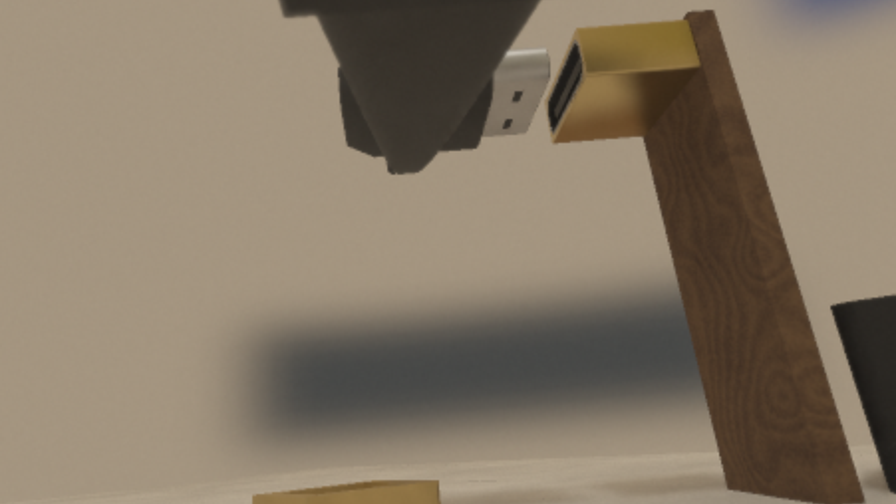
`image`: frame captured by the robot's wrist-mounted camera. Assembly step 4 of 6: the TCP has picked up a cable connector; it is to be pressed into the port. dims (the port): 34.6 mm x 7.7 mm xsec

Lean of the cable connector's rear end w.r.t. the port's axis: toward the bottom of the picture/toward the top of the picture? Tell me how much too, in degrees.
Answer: 0.0 degrees
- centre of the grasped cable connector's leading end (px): [534, 93]
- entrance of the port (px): [563, 90]
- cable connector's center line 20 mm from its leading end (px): [445, 100]
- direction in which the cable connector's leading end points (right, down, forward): [1.00, -0.08, 0.04]
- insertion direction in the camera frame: [1.00, -0.08, 0.03]
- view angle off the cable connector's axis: 77.3 degrees
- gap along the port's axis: 0.0064 m
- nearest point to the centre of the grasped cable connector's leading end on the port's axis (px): [534, 93]
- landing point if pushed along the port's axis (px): [563, 91]
